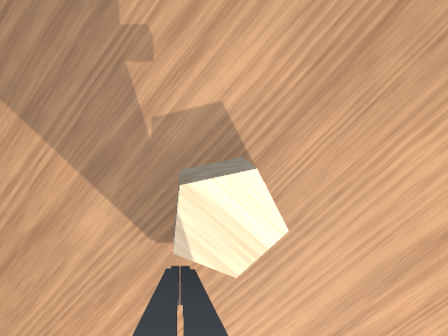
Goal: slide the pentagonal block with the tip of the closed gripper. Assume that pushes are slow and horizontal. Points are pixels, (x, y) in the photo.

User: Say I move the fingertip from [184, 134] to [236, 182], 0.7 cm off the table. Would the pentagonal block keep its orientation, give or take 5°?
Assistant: No
